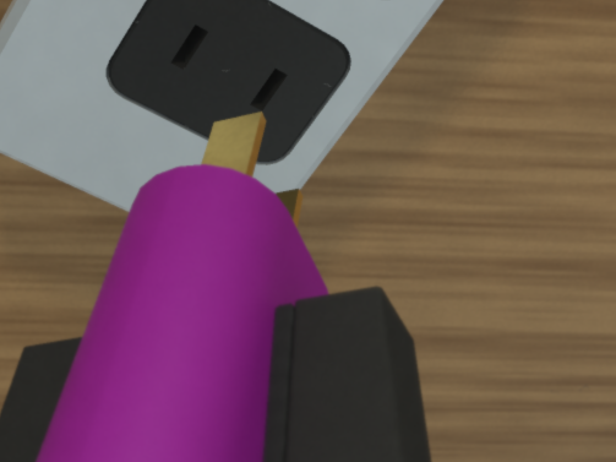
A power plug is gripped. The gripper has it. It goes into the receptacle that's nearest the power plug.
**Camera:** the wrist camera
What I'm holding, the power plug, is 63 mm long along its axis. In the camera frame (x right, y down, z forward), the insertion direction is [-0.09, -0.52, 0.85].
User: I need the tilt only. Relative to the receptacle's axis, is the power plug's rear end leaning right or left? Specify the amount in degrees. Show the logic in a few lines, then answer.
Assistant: Tip at (260, 158)
30 mm back along its center line: (214, 347)
If it were straight, that would be at (262, 319)
The difference has a component of 47.2 px left
At about 9.95 px/mm, that's 47.2 / 9.95 = 4.7 mm
Its rear end leans asin(4.7 / 30) = 9° that way, so its tip points right
So: Left, 9°

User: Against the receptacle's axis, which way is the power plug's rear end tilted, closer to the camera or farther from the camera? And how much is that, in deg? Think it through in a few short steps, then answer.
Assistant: Tip at (260, 158)
30 mm back along its center line: (214, 347)
If it were straight, that would be at (262, 319)
The difference has a component of 31.4 px farther from the camera
At about 7.46 px/mm, that's 31.4 / 7.46 = 4.2 mm
Its rear end leans asin(4.2 / 30) = 8° that way, so its tip points closer to the camera
So: Farther, 8°

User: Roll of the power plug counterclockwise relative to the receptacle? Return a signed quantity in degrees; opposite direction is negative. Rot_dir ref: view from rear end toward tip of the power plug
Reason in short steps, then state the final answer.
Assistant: Across its tip, its midline runs from (237, 163) to (283, 153)
Matched to the receptacle, that would run from (247, 173) to (273, 143)
So it's rolled about 37° clockwise
So: -37

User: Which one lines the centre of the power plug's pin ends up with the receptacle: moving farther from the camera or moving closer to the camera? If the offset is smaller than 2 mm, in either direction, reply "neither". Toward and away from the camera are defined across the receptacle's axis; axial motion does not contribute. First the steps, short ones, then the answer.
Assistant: Tip at (260, 158), receptacle at (229, 69)
Gap along the axis ≈ 19.1 mm
Pushed straight in, it lands at (259, 85)
Its miss has a component of 16.0 px farther from the camera
Scale that way ≈ 6.31 px/mm
Offset = 16.0 / 6.31 = 2.5 mm
So: Closer

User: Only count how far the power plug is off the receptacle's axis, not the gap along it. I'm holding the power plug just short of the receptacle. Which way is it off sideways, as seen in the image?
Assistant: Right.

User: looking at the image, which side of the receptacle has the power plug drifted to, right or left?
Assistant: right
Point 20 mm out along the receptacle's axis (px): (226, 144)
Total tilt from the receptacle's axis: 12°
